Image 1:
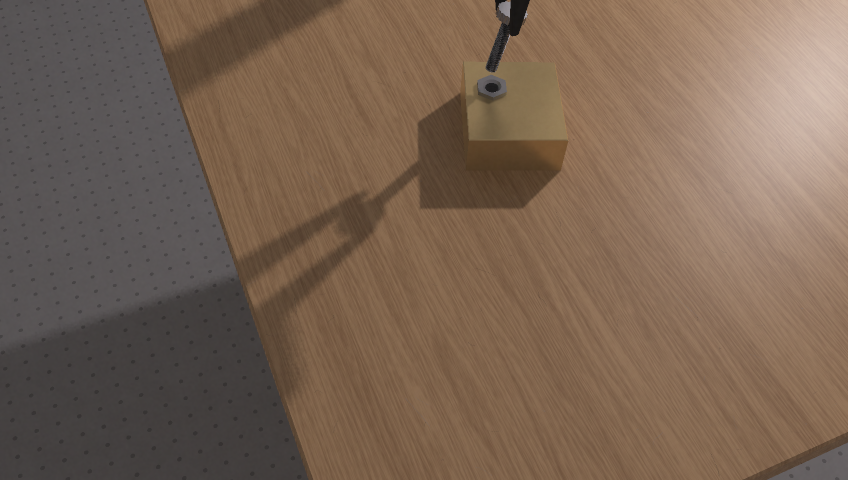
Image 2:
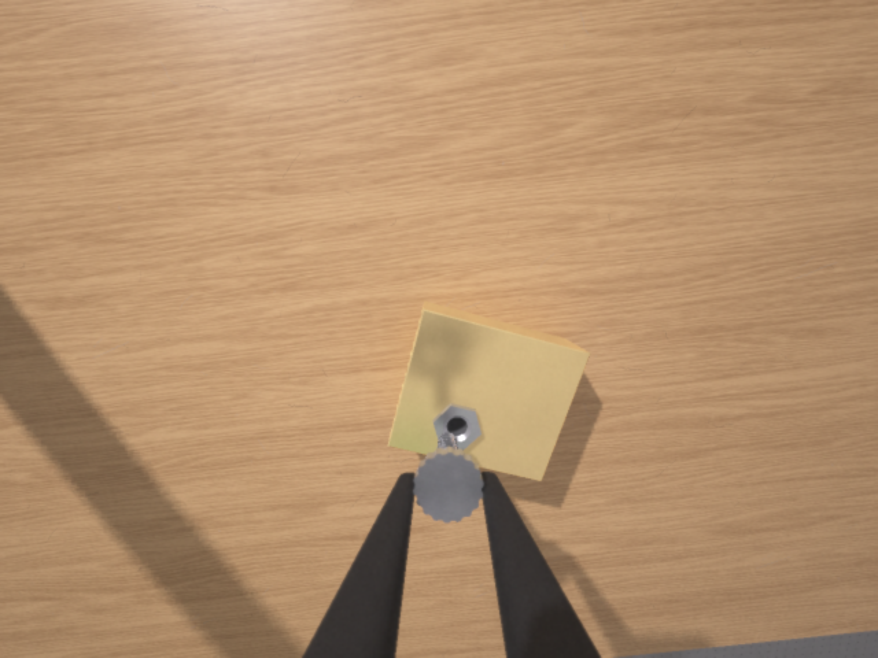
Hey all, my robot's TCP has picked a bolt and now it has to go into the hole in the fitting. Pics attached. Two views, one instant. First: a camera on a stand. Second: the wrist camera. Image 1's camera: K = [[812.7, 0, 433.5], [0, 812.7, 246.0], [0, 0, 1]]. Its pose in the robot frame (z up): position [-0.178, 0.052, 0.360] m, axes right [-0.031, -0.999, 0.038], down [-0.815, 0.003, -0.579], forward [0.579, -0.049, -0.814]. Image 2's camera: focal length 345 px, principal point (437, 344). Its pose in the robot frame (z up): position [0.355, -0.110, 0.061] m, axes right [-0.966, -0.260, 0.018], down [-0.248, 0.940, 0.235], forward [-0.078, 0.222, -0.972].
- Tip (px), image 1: (490, 69)
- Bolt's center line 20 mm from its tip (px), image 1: (498, 49)
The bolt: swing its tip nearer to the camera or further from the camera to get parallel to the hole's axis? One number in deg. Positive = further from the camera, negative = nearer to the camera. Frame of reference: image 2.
-14
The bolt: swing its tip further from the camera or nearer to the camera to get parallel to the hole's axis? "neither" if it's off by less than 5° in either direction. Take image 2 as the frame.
Nearer
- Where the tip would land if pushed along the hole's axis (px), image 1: (489, 81)
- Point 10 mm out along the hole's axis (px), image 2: (458, 437)
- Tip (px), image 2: (447, 441)
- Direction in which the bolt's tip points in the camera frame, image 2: [0.02, 0.01, 1.00]
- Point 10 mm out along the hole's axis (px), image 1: (493, 76)
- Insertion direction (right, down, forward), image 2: [-0.02, -0.23, 0.97]
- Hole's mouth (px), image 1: (492, 85)
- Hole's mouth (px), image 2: (457, 428)
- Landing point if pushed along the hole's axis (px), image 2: (446, 429)
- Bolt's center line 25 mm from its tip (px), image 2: (447, 457)
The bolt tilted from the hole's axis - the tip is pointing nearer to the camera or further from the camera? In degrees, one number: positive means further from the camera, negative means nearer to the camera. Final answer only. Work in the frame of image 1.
-8
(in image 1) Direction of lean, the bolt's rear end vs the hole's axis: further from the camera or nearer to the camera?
Further
